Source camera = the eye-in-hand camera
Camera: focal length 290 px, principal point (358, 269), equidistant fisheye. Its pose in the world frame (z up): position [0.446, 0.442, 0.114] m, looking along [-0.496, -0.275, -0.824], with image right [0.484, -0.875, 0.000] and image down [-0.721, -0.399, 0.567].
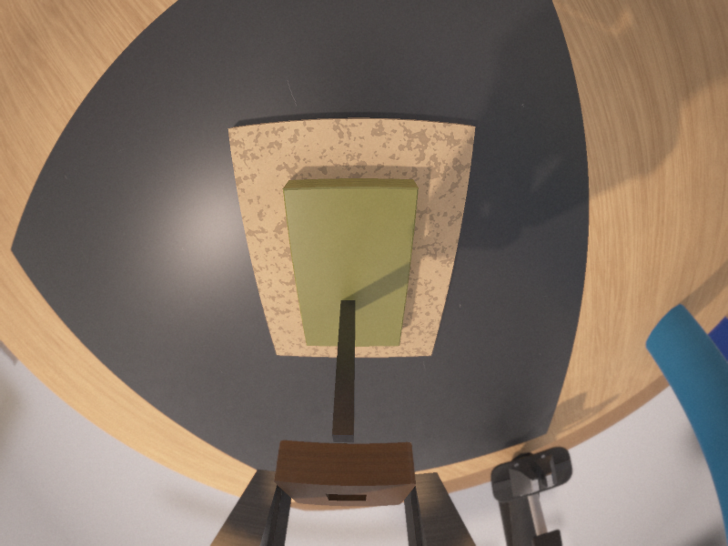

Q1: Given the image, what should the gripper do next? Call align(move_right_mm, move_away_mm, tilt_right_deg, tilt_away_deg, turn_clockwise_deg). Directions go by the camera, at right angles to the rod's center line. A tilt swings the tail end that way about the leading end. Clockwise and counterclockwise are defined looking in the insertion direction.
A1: align(-1.4, -1.1, 0, 0, 0)
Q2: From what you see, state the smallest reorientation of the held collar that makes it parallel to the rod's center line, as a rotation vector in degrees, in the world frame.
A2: [0, 0, 0]
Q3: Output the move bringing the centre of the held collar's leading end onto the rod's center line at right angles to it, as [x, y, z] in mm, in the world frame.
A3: [0.3, 1.7, 0.0]
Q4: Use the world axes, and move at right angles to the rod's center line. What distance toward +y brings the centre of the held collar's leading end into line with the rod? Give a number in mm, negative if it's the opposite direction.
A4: 1.7
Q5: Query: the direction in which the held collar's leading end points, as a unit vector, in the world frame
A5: [0.00, 0.00, -1.00]
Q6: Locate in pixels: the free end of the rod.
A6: (343, 438)
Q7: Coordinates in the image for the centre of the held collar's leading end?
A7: (347, 462)
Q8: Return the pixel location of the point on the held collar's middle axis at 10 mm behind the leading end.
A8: (346, 493)
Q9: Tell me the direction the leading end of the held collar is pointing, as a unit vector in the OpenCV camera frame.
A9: [0.00, -0.57, 0.82]
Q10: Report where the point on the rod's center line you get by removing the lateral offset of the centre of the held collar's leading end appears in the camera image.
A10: (342, 461)
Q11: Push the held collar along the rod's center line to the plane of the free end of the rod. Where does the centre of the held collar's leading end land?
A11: (347, 440)
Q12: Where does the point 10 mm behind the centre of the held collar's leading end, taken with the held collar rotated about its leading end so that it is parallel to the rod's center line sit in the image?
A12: (346, 493)
